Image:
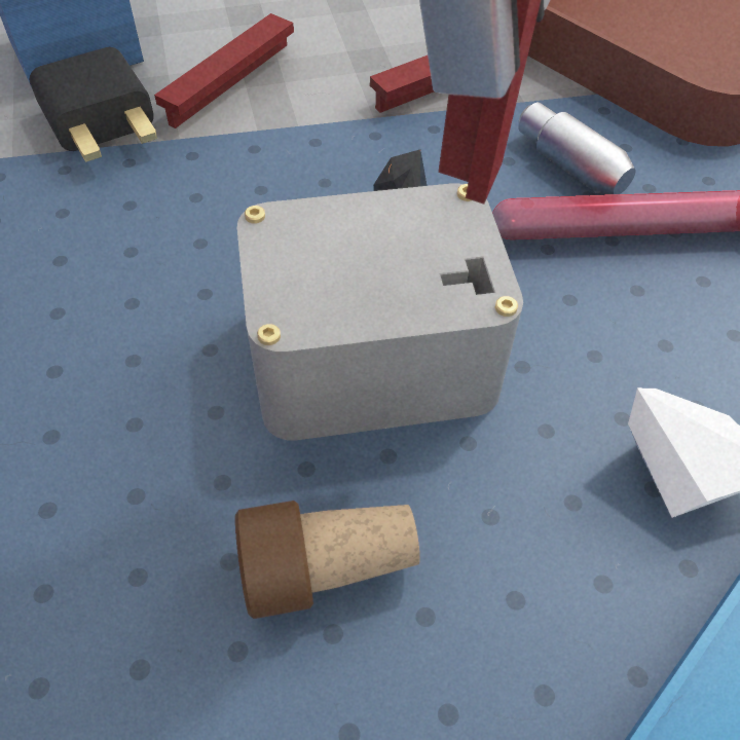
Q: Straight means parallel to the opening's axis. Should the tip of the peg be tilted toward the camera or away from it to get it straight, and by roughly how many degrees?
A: Toward the camera, 10°

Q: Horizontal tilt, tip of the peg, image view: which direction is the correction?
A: Right

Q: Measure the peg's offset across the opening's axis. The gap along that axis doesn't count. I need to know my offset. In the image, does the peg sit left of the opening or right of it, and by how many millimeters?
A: Left of it, 3.3 mm

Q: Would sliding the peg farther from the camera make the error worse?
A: No

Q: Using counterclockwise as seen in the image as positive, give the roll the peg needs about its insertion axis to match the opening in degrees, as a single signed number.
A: 32

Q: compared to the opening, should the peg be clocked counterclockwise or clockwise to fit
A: counterclockwise

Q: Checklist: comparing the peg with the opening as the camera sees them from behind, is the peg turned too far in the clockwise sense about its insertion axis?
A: Yes
